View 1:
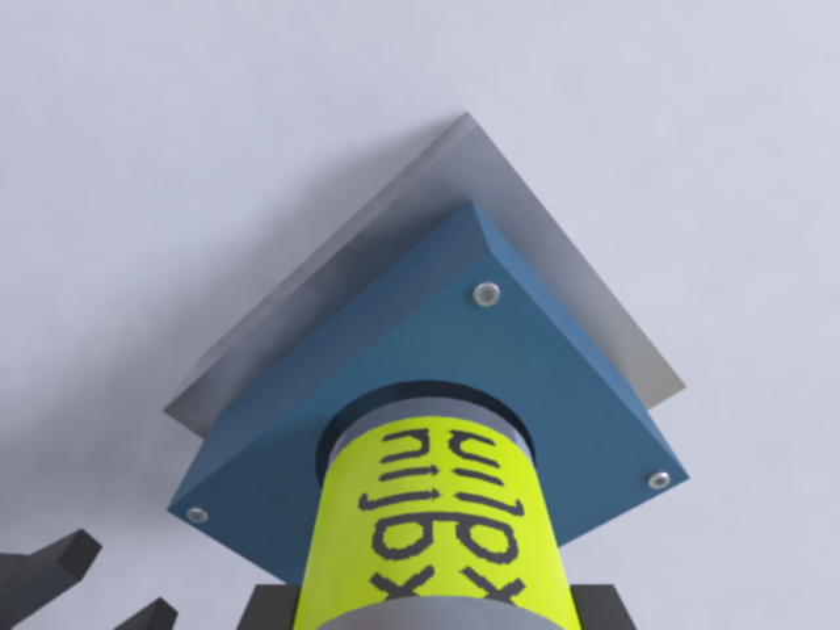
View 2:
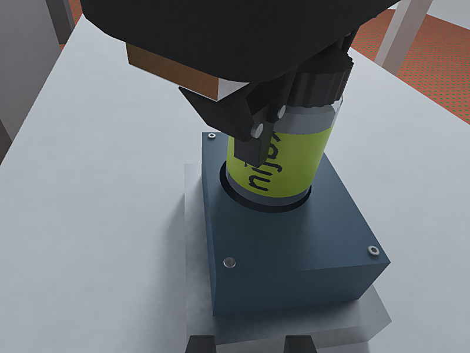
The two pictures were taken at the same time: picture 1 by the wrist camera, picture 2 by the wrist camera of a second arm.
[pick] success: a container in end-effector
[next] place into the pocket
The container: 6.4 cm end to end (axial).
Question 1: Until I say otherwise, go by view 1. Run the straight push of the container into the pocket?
Yes. It's lined up and straight, so guide it straight in.
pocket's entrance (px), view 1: (425,469)
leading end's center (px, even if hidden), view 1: (429,472)
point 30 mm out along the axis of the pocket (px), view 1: (428,605)
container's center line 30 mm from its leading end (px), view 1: (434,608)
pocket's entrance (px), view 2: (265,177)
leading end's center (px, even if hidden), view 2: (267,176)
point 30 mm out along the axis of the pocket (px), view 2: (276,129)
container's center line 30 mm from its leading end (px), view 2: (278,128)
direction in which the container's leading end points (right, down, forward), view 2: [-0.10, 0.74, 0.67]
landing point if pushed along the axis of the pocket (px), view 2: (267,176)
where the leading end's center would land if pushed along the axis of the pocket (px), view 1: (429,471)
